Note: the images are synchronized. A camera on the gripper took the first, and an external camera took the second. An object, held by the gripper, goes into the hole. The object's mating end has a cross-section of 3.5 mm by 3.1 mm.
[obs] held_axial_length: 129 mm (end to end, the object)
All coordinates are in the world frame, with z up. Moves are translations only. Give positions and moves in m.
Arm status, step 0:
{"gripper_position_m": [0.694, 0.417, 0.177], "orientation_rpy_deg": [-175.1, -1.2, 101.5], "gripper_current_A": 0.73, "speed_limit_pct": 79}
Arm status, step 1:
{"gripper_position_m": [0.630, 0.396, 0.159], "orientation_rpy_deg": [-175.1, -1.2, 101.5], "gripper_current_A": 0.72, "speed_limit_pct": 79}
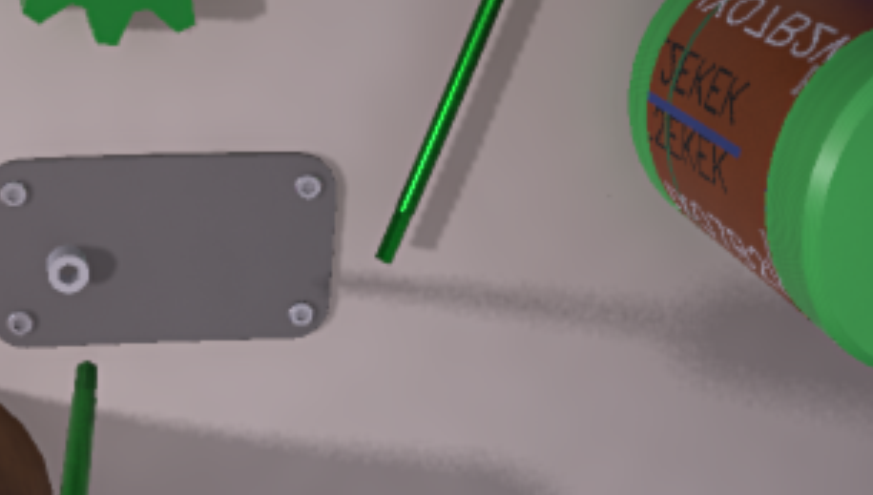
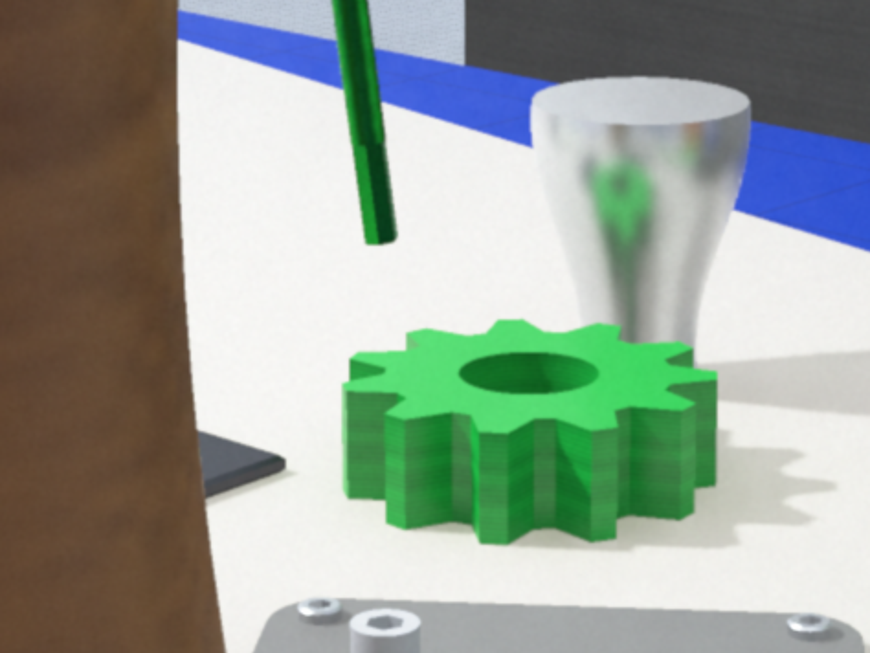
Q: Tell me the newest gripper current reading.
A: 0.72 A

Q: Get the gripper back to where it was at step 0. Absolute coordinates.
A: [0.694, 0.417, 0.177]

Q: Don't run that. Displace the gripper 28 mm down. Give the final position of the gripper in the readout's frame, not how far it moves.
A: [0.630, 0.396, 0.131]
